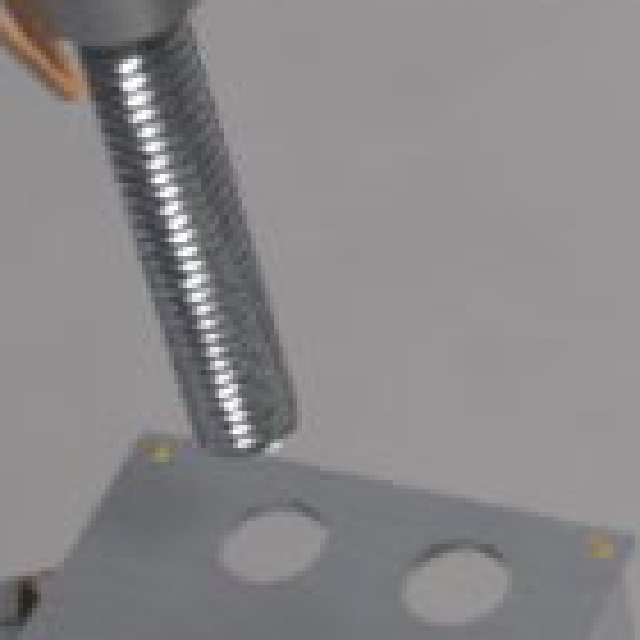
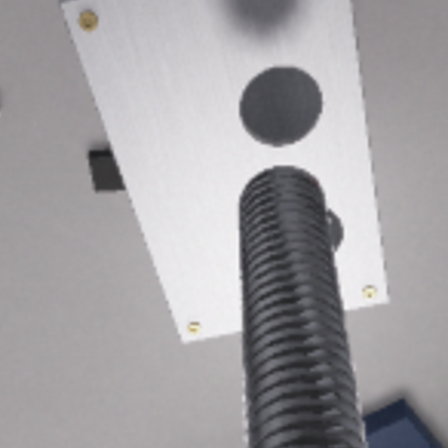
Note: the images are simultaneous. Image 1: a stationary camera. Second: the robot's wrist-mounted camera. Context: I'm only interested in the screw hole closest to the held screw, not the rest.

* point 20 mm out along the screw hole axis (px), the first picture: (252, 471)
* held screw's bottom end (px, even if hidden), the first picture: (247, 424)
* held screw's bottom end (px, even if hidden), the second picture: (281, 203)
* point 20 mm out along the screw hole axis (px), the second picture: (285, 147)
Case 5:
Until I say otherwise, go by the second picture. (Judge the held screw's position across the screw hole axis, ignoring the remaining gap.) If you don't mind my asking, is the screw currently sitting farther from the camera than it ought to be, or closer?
farther
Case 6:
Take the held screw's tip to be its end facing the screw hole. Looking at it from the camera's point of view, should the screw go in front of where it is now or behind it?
front
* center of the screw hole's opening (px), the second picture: (280, 107)
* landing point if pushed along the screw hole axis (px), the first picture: (284, 554)
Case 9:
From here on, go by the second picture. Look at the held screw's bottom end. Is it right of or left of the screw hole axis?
left
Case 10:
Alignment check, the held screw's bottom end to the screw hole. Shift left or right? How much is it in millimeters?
right, 2 mm
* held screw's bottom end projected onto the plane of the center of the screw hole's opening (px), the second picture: (273, 124)
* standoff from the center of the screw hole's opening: 37 mm
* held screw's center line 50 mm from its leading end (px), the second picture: (295, 349)
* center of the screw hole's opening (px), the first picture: (272, 540)
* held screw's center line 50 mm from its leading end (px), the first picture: (190, 228)
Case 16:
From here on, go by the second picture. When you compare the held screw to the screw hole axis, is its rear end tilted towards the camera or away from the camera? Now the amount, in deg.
towards, 0.3 deg
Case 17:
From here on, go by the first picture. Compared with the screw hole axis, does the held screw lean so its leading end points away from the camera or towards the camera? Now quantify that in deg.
towards, 0.2 deg
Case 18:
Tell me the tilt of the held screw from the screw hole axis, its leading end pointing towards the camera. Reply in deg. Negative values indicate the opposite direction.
0.2
